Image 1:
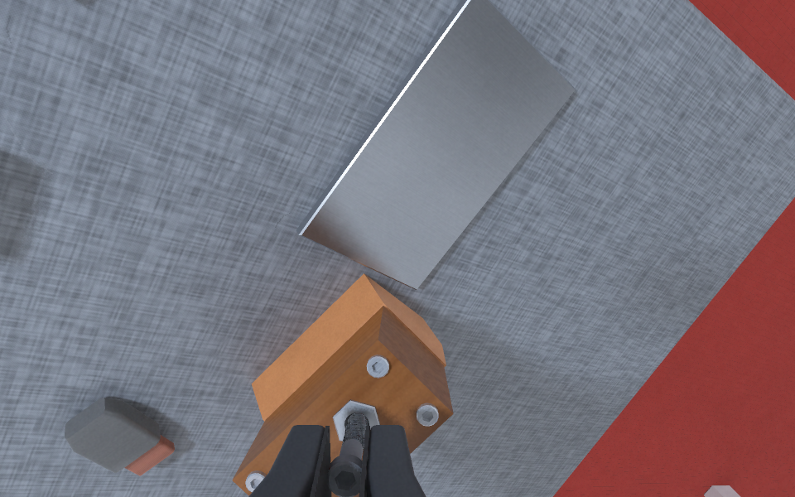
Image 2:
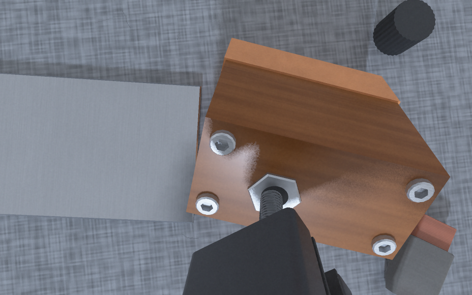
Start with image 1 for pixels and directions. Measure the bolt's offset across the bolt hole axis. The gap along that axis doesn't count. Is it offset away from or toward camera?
Toward
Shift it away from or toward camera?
Away
